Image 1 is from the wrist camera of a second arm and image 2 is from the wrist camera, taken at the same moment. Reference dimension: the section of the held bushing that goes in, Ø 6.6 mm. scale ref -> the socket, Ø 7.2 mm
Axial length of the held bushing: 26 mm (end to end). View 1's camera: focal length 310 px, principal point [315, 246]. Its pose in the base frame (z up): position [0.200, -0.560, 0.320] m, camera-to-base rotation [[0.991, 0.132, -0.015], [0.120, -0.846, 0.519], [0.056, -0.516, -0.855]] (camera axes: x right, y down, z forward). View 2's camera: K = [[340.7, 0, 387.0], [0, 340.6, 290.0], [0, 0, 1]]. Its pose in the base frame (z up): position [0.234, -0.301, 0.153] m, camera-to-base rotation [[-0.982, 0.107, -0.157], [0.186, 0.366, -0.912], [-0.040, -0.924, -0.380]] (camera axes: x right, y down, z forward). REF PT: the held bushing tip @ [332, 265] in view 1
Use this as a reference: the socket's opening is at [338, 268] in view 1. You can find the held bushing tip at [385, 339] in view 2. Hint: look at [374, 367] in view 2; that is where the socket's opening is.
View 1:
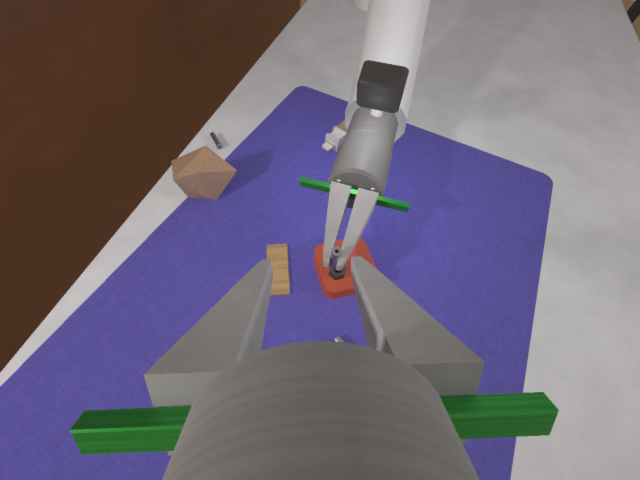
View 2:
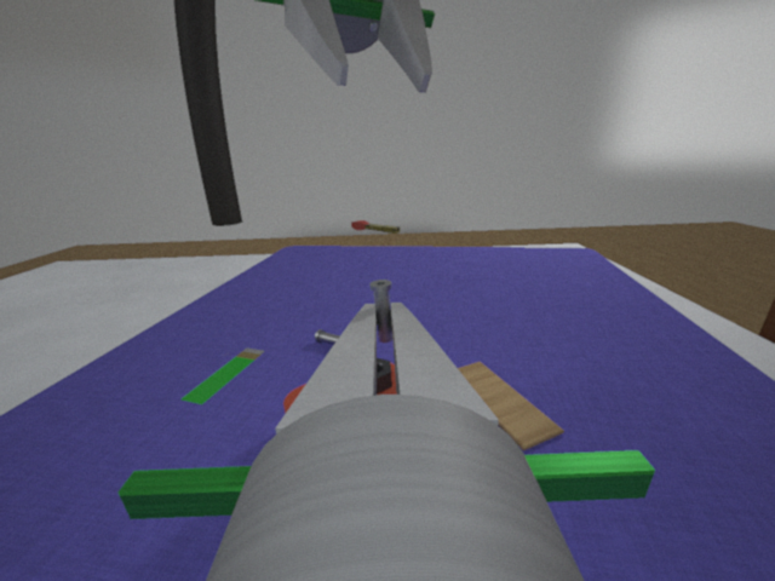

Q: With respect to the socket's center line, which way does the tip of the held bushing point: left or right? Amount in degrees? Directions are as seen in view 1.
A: Left, 2 degrees
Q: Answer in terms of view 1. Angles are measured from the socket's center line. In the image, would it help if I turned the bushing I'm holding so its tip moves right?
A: Yes
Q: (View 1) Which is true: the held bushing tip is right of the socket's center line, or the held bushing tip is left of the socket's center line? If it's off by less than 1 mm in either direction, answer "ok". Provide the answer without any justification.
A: Left
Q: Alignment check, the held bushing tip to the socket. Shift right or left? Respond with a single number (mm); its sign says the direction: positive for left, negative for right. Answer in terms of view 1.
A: -5.7
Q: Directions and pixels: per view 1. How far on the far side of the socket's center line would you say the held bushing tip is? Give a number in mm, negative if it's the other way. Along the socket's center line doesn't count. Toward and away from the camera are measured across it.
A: -4.2
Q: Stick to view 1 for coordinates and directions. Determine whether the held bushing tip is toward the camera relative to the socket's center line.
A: Yes
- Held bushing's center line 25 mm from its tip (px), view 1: [336, 252]
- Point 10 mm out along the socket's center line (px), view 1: [339, 263]
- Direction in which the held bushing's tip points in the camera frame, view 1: [-0.09, 0.50, 0.86]
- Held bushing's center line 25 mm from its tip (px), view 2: [380, 286]
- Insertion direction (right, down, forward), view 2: [0.04, 0.92, 0.38]
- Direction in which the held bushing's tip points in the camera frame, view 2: [0.08, 0.92, 0.37]
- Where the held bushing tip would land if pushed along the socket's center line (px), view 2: [386, 360]
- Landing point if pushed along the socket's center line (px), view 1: [331, 271]
